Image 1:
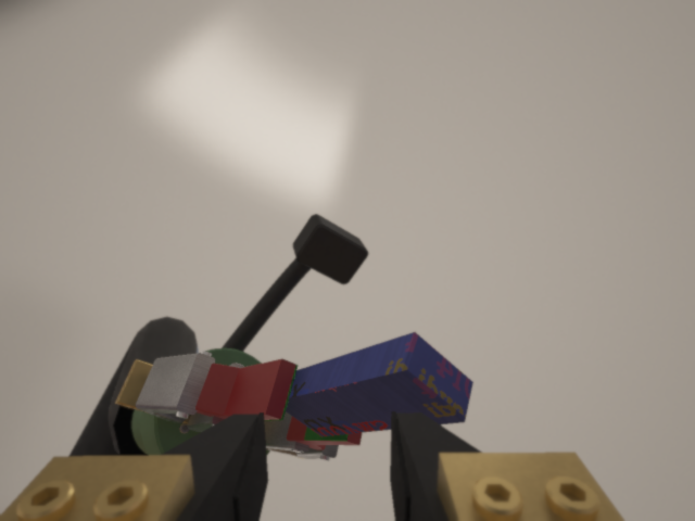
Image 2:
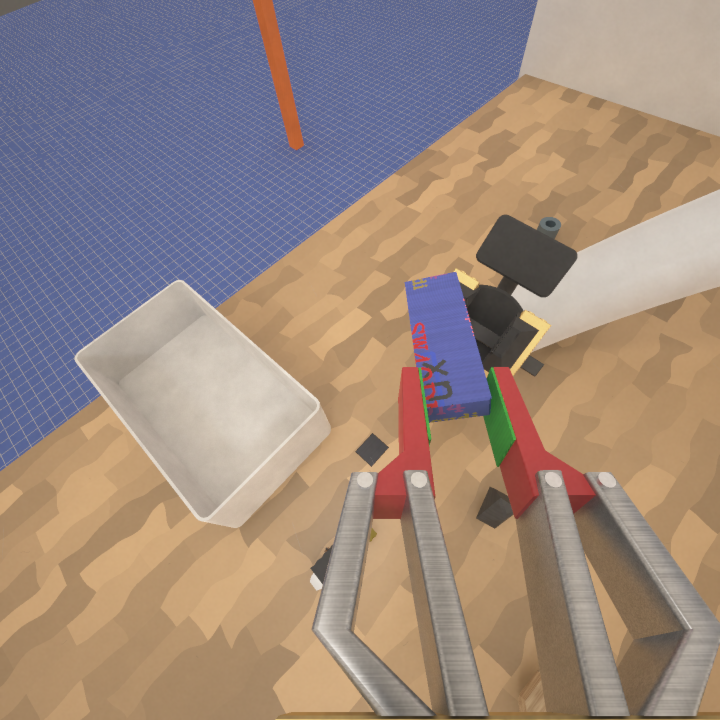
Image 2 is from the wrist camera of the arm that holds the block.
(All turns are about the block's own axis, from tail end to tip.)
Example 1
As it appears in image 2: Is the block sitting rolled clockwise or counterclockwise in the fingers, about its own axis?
counterclockwise

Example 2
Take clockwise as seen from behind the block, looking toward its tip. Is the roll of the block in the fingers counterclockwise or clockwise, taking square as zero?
counterclockwise

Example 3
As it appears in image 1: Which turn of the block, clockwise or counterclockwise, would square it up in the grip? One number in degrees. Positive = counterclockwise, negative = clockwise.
+14

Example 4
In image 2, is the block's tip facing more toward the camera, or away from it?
away
